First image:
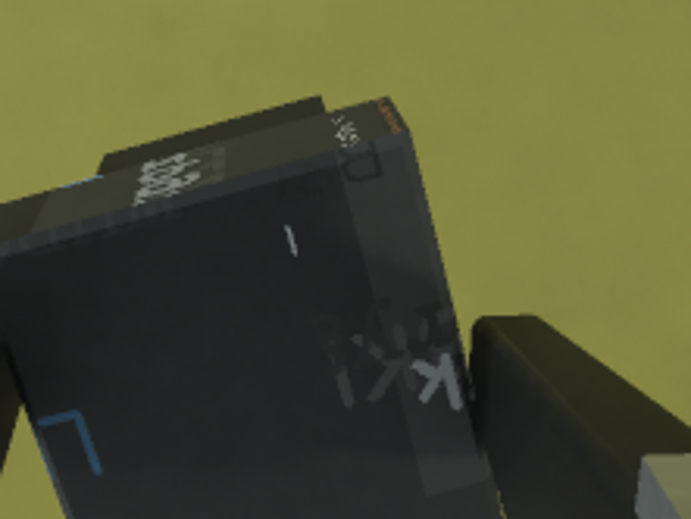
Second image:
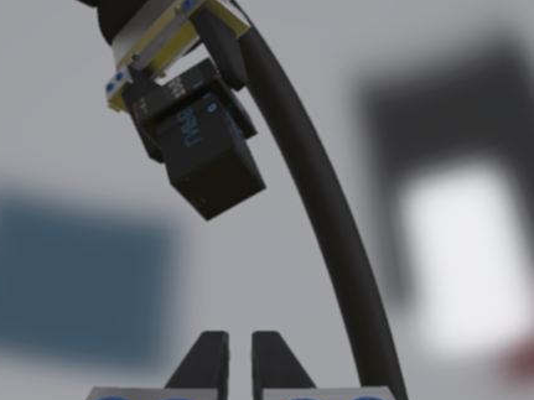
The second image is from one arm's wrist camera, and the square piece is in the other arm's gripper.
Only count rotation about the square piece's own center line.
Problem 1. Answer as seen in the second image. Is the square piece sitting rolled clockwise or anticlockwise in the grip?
clockwise
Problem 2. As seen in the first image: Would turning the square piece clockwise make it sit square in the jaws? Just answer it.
yes
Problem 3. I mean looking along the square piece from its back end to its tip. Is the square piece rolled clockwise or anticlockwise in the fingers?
anticlockwise
